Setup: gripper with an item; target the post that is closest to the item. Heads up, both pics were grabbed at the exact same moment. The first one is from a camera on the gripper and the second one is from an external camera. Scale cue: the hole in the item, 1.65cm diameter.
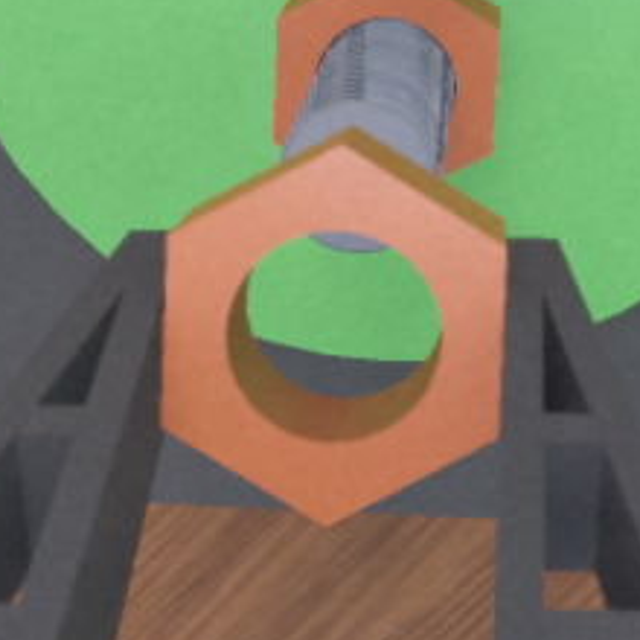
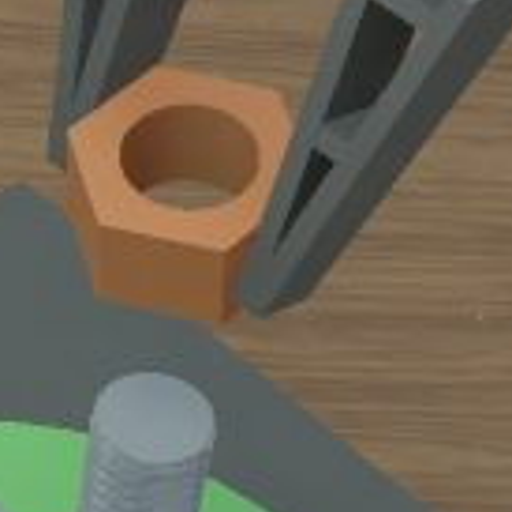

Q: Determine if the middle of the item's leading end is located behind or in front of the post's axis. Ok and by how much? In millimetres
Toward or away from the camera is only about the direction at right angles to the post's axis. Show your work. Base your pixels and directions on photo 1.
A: Photo 1: leading end at (346, 300), post at (357, 179)
Photo 2: leading end at (186, 232), post at (155, 415)
Let g be the gap along the axis, d the offset away from photo 1's camera, and s the offset to the right in photo 1
s ≈ 1.9 mm
In photo 1 it looks 9.9 mm out along the axis: 0.29 g + 0.96 d - 0.02 s = 9.9
In photo 2 it looks 21.9 mm out along the axis: 0.68 g + 0.47 d + 0.56 s = 21.9
Solving: g = 29.7 mm, d = 1.4 mm
Answer: Behind, 1.4 mm

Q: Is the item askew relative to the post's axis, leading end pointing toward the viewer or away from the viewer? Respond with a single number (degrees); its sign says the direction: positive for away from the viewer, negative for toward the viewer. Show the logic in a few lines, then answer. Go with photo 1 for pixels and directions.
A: If it were straight, the item would be seen about 20° from end-on
It's seen about 12° from end-on
Its tail end leans 20 - 12 = 8° toward the viewer, so its leading end points away from the viewer
Answer: +8

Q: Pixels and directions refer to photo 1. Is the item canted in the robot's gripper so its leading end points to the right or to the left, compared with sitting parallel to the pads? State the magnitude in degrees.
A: Left, 1°

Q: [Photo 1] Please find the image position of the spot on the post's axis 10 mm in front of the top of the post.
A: (349, 209)

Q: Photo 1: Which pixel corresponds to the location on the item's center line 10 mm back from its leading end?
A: (337, 327)

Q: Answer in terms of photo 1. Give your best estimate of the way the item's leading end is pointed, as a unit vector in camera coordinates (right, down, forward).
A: [-0.05, -0.07, 1.00]

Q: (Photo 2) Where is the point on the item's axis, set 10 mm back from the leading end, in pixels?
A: (188, 177)

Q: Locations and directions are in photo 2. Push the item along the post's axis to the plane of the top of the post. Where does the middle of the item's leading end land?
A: (156, 401)

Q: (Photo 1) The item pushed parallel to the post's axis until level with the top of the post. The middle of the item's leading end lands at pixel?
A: (373, 198)

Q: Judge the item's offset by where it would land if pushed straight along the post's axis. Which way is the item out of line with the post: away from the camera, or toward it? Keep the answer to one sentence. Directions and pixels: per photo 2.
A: It is out of line away from the camera.

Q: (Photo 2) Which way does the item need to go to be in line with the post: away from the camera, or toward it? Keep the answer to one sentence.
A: It needs to go toward the camera.
